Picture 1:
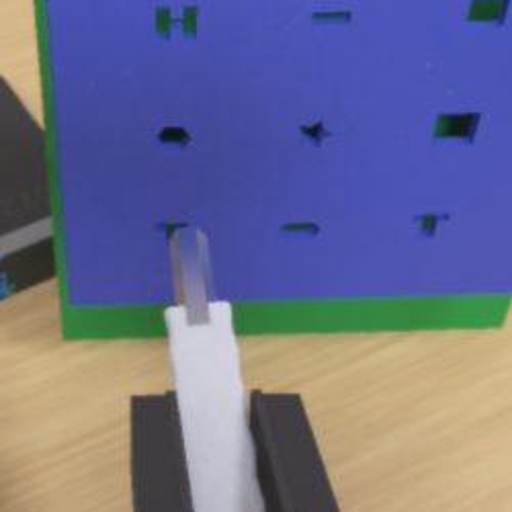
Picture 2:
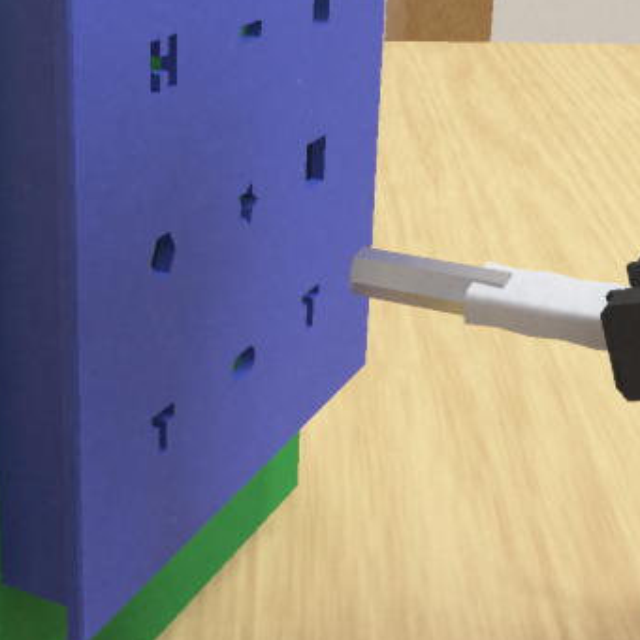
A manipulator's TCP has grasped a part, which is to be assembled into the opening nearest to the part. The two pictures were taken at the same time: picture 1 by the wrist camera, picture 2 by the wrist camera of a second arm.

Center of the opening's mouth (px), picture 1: (173, 139)
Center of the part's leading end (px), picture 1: (187, 237)
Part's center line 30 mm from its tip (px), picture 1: (215, 444)
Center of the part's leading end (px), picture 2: (357, 270)
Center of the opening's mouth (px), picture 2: (163, 256)
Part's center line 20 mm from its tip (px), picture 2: (551, 306)
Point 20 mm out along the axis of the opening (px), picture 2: (325, 286)
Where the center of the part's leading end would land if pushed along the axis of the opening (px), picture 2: (162, 235)
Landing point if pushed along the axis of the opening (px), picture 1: (172, 126)

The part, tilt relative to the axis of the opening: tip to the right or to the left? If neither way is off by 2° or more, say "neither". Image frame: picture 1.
neither

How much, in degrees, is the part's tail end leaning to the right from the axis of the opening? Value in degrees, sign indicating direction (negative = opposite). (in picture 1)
0

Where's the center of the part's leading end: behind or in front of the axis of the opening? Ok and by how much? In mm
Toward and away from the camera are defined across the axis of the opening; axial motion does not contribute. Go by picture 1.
In front, 2.6 mm

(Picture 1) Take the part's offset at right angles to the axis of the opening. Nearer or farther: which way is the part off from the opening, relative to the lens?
Nearer

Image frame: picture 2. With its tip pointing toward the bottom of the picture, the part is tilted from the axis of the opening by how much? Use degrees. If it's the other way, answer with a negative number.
0

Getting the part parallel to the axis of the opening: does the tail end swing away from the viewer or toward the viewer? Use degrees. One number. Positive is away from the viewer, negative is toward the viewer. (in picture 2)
0
